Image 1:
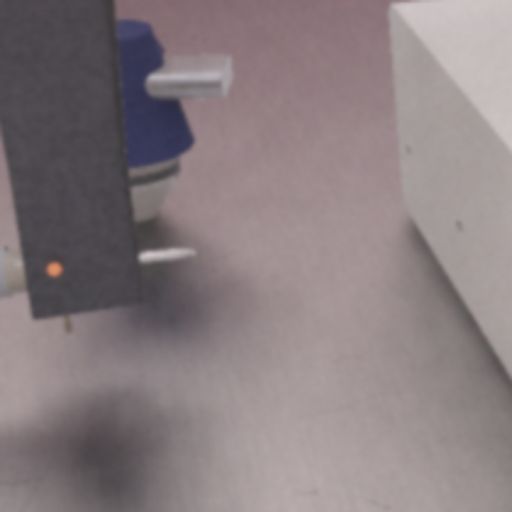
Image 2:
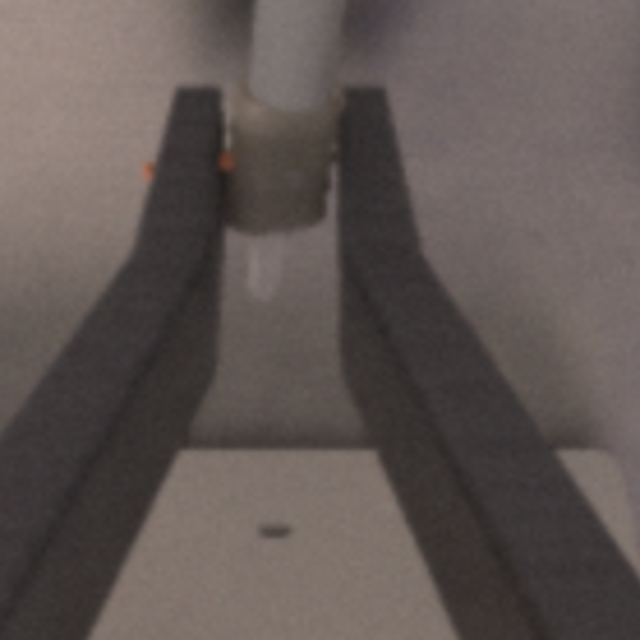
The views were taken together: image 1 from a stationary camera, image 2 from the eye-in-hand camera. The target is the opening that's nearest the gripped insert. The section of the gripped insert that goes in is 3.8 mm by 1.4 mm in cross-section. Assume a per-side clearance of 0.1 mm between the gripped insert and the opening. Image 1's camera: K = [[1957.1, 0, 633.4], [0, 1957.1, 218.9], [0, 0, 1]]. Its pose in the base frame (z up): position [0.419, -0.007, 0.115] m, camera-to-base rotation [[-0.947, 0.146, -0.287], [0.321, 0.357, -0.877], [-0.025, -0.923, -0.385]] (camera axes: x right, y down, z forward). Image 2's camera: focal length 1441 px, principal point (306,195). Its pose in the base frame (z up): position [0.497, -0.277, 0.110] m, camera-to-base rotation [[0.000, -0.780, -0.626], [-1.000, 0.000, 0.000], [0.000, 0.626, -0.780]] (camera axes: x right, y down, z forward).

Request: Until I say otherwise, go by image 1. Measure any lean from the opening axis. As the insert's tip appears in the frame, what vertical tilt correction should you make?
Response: Tip tilted up

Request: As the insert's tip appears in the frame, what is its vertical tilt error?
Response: Tip tilted down

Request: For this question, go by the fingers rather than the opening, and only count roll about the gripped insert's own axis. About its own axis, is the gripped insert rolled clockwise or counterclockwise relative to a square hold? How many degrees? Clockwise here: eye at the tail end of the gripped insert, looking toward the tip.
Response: Can't tell exactly from this view: somewhere between 3.0° clockwise and 32.0° counterclockwise. I'd look again from closer, or from another side.

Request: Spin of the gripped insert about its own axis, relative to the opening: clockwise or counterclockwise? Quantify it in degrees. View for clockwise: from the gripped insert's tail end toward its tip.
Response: Can't tell exactly from this view: somewhere between 4.0° counterclockwise and 38.0° counterclockwise. I'd look again from closer, or from another side.

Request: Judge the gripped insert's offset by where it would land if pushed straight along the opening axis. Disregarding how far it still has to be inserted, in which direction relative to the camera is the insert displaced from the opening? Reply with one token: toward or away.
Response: toward

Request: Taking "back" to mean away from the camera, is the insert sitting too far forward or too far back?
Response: too far forward

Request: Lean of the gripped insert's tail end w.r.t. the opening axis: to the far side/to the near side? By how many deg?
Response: 5.9° to the far side

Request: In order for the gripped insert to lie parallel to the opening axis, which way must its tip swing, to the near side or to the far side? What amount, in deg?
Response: 5.9° to the far side
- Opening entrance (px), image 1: (458,224)
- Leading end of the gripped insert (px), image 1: (194,251)
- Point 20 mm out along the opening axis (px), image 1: (326,244)
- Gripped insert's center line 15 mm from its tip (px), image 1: (86,263)
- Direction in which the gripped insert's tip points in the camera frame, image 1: [0.98, -0.11, 0.19]
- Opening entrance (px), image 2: (274,531)
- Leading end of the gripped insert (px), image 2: (263,298)
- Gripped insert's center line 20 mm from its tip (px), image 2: (283,137)
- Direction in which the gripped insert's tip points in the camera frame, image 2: [-0.11, 0.78, 0.62]
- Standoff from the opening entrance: 39.1 mm
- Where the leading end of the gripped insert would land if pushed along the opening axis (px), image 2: (269,546)
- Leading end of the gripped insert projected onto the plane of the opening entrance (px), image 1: (458,212)
